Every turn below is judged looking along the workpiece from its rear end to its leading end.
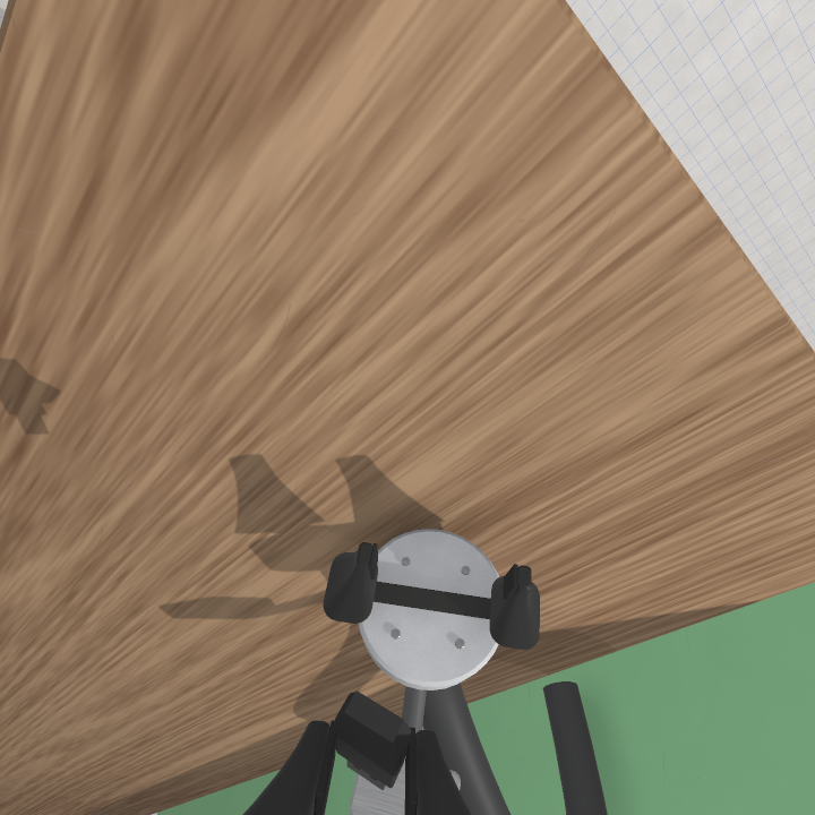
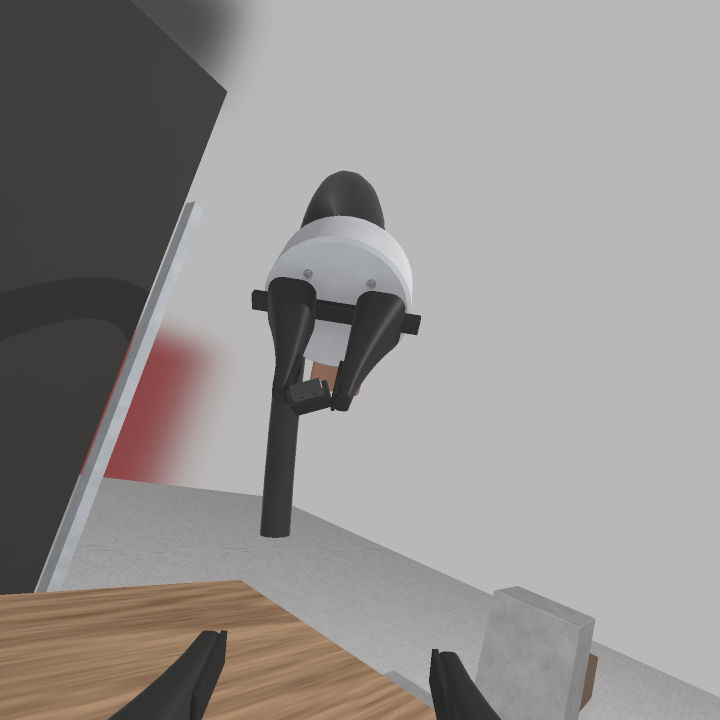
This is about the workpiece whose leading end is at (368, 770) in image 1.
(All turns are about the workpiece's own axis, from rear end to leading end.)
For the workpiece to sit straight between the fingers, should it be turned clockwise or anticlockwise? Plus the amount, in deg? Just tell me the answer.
24 deg anticlockwise
